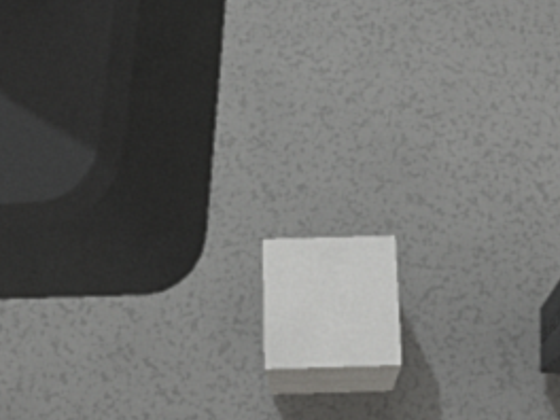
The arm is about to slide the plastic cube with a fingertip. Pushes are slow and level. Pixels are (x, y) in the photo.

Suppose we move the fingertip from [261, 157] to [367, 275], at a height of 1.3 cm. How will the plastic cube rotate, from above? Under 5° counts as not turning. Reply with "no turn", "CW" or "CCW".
CW
